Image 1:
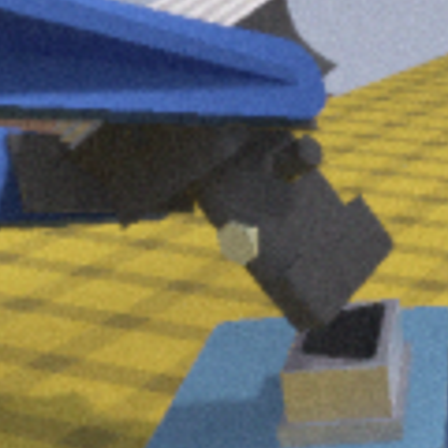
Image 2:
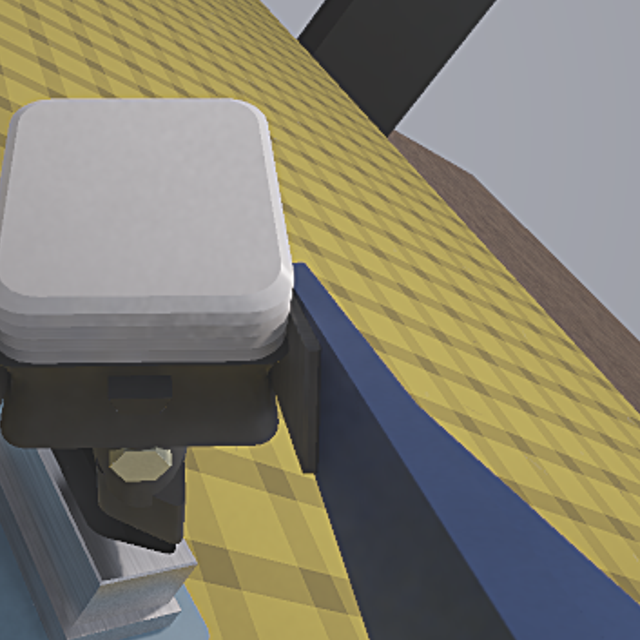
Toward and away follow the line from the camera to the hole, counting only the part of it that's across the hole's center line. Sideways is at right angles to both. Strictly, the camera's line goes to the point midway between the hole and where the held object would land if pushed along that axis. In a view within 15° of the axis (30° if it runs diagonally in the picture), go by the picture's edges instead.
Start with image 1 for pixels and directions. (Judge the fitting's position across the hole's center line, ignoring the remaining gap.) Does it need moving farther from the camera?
Yes.
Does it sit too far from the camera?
No.
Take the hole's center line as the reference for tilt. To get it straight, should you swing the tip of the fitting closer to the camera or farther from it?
farther
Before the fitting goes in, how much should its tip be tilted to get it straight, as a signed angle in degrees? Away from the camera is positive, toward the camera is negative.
+5.7°
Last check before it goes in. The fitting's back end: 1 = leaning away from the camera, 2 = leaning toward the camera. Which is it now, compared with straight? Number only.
1
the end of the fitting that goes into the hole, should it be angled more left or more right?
left
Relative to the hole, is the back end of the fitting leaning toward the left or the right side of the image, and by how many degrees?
Toward the left side, 29.4 degrees
